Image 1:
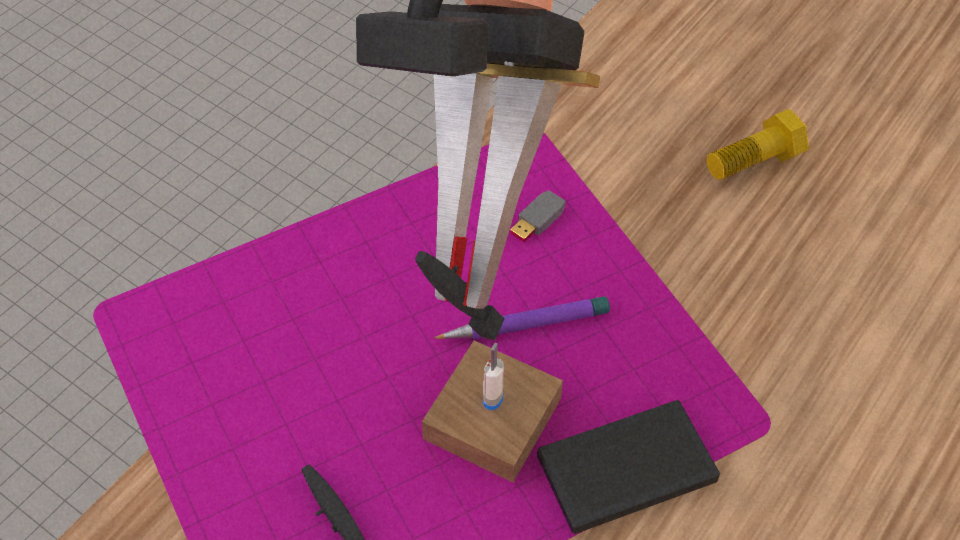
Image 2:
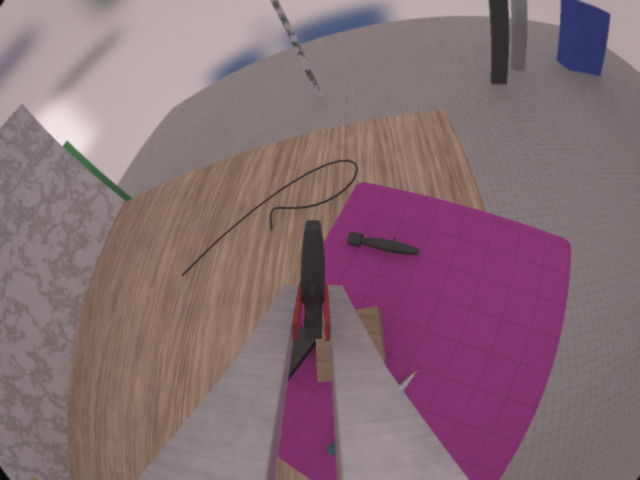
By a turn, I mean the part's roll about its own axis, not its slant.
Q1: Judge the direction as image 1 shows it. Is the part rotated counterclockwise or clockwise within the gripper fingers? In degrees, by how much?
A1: 0°
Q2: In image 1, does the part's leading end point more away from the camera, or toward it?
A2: Away
